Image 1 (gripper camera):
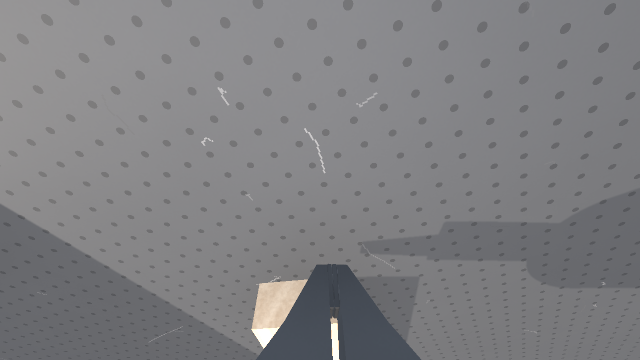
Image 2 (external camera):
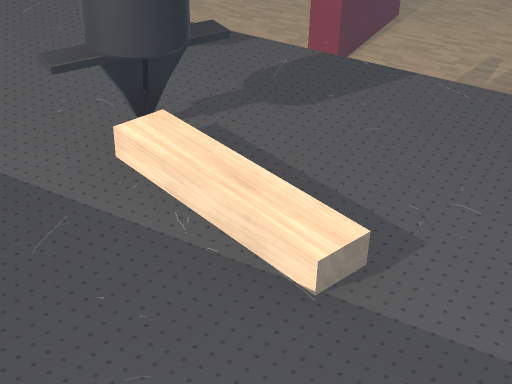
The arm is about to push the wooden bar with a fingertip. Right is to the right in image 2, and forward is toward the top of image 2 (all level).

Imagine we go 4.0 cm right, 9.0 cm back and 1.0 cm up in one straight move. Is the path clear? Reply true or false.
false
